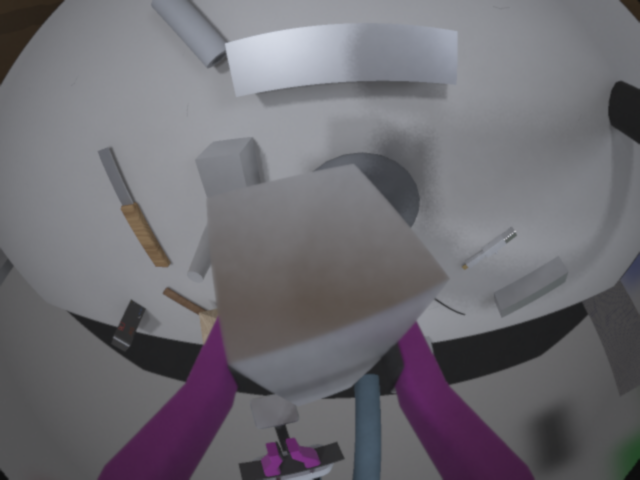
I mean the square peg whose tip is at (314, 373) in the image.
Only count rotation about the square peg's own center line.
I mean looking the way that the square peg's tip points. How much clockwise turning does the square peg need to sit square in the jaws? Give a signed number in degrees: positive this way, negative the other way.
21
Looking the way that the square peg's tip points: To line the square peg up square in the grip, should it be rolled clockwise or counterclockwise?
Clockwise
